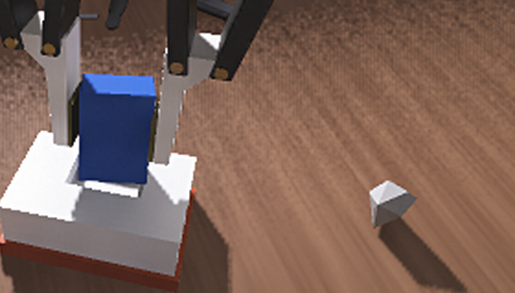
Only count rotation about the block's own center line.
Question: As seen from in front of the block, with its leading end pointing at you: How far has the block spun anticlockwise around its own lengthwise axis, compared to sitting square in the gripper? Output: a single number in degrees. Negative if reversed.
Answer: -13
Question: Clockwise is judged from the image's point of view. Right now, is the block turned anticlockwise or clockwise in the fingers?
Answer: Anticlockwise
